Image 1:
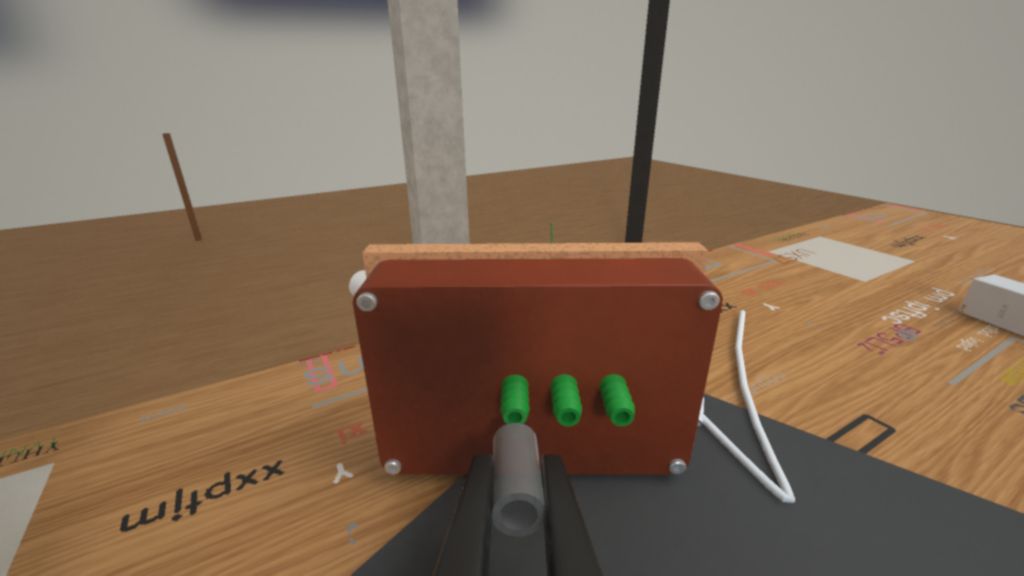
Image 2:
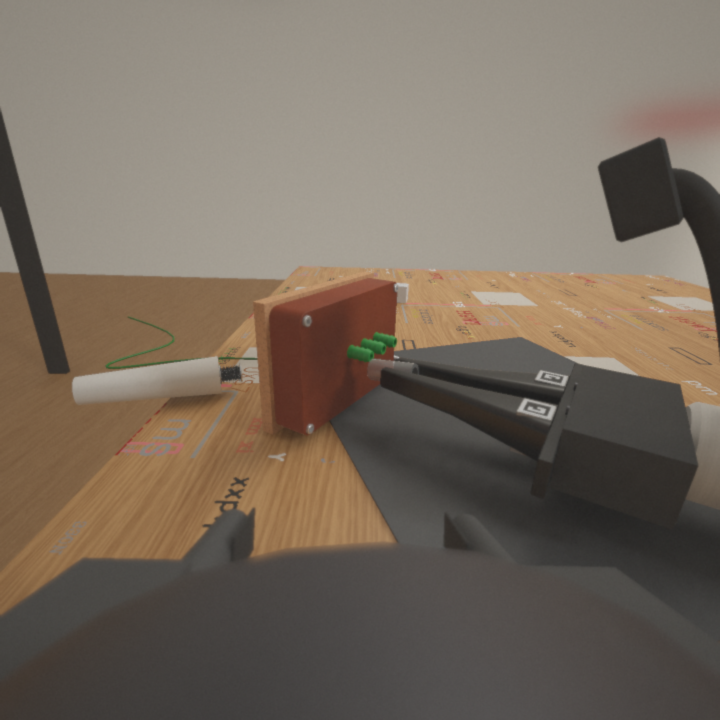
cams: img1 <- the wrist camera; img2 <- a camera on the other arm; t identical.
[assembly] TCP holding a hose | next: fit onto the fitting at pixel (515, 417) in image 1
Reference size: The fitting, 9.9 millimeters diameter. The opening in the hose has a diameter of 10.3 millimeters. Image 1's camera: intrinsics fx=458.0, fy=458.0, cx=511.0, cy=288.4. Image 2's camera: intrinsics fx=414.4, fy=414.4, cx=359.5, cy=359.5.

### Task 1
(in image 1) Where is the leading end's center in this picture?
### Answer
(514, 441)
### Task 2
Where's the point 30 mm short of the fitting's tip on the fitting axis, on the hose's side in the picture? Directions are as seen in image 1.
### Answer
(514, 490)
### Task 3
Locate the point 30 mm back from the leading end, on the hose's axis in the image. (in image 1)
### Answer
(518, 508)
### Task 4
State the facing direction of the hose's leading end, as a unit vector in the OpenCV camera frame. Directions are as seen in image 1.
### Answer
[-0.03, -0.31, 0.95]
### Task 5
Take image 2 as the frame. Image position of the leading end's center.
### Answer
(372, 369)
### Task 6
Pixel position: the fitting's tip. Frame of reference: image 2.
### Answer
(371, 356)
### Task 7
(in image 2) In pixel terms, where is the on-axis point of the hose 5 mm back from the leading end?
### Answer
(378, 370)
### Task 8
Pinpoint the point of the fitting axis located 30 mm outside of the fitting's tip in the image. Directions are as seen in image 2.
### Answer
(410, 366)
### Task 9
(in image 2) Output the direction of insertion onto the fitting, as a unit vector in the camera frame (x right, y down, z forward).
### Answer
[-0.85, -0.22, 0.49]
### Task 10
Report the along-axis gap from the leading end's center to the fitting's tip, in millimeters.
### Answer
1 mm
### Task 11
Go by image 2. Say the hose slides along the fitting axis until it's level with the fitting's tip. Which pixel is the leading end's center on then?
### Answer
(370, 369)
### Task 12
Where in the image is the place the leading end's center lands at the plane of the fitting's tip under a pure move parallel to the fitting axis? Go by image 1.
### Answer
(514, 439)
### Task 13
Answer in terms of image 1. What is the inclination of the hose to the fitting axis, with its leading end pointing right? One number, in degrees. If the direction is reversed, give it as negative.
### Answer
-1.9
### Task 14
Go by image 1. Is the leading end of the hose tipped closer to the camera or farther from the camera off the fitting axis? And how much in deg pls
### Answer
Farther, 6.9°
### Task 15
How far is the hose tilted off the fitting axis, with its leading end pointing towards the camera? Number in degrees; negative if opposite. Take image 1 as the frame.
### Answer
-6.9
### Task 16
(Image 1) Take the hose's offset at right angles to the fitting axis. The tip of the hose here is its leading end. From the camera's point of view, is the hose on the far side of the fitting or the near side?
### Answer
The far side
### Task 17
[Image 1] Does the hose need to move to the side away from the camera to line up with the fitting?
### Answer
No
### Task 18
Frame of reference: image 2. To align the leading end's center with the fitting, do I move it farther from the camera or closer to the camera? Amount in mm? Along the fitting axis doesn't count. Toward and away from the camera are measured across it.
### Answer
Closer, 4 mm
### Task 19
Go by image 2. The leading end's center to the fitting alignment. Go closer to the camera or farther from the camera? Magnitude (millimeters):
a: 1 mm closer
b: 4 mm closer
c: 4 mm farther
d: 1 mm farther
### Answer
b
